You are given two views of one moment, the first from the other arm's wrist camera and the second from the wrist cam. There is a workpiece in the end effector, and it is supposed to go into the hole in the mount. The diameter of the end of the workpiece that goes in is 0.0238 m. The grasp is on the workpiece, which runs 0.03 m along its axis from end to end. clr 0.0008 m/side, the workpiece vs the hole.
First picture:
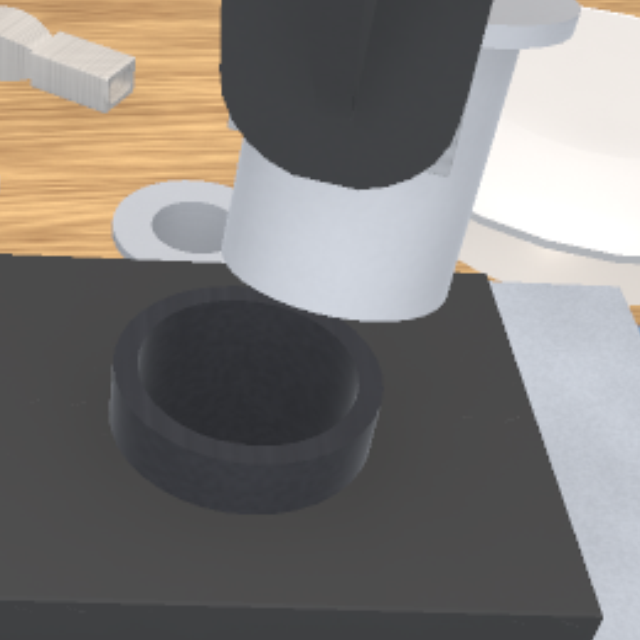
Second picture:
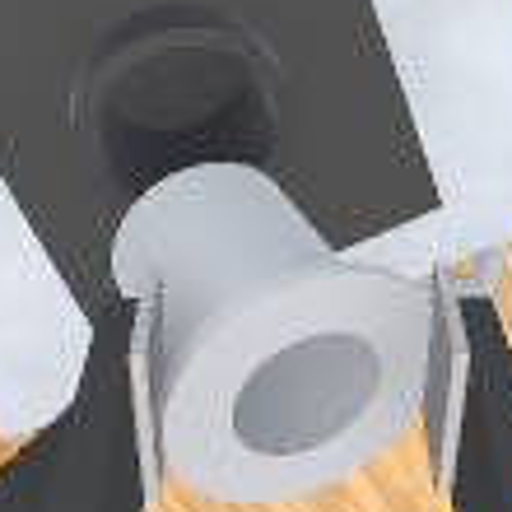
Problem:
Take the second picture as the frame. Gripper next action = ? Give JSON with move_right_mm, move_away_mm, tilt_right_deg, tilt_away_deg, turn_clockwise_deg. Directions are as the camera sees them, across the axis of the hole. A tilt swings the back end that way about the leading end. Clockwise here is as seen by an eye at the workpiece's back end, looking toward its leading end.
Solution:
{"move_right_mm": 1.6, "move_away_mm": -7.1, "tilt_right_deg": -12, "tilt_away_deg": -3, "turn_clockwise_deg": 0}
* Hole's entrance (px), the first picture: [248, 368]
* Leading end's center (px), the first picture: [333, 267]
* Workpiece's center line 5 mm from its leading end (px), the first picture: [344, 223]
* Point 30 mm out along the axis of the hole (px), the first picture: [285, 139]
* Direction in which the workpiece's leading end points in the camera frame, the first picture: [-0.14, 0.84, 0.53]
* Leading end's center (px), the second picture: [203, 244]
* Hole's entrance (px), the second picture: [186, 131]
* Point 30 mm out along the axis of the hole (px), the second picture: [221, 259]
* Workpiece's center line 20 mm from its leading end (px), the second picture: [268, 339]
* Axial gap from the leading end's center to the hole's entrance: 16.7 mm
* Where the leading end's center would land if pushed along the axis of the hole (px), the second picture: [185, 176]
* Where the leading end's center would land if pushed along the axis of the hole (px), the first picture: [309, 386]
